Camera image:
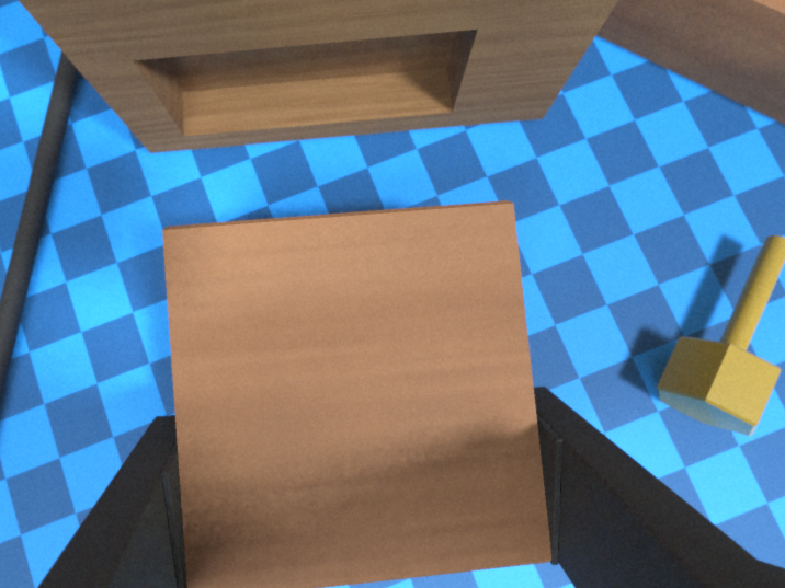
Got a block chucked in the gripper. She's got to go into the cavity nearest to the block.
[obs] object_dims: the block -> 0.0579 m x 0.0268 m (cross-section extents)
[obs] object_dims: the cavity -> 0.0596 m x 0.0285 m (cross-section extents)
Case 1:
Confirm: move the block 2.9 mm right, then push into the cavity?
No. That move goes the wrong way. Swing the block's rear end 6 degrees towards the camera, pivoting on its leading end. Twist it 4 degrees counterclockwise, as seen from its rear end. Move the block 2.9 mm left. Then slide it straight in.
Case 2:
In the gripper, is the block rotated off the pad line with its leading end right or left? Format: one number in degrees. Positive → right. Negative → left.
-1
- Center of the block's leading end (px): [337, 228]
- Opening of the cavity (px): [311, 89]
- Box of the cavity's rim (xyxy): [132, 29, 477, 136]
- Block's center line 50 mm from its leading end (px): [361, 498]
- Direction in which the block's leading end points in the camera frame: [-0.09, -0.99, 0.06]
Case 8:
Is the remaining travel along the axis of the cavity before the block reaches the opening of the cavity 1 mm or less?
No
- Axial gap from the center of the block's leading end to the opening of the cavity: 28.7 mm
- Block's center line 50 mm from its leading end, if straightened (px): [359, 505]
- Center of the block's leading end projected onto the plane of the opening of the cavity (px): [326, 88]
